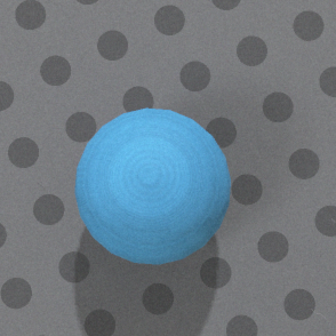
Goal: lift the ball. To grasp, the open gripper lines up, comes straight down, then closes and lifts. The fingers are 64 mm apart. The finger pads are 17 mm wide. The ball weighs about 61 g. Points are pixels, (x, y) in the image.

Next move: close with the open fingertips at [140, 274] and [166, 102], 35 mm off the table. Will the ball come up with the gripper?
Yes
